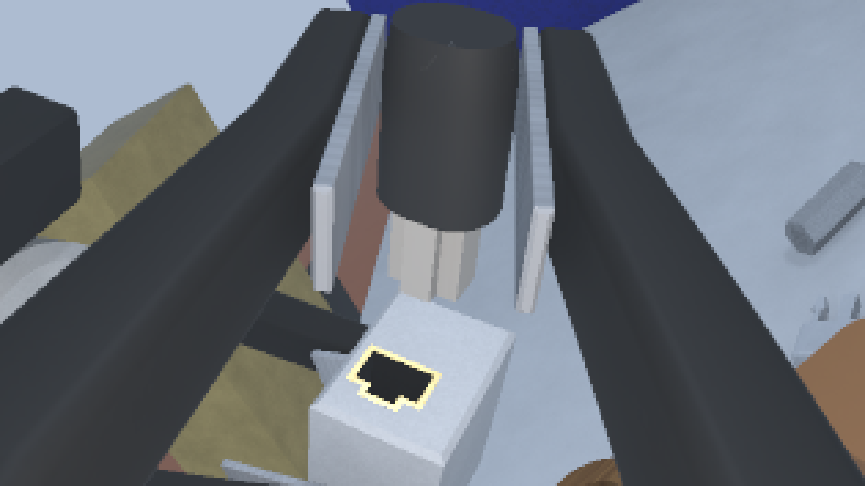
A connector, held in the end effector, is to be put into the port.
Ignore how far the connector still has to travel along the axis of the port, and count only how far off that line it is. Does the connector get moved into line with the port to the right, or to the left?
left
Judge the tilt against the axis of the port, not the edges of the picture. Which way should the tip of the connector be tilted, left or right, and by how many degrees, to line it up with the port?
Left, 2 degrees
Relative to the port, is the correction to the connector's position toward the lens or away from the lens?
Away from the lens
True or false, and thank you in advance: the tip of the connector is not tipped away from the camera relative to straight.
True
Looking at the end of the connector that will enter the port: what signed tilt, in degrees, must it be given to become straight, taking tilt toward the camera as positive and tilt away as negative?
-3°
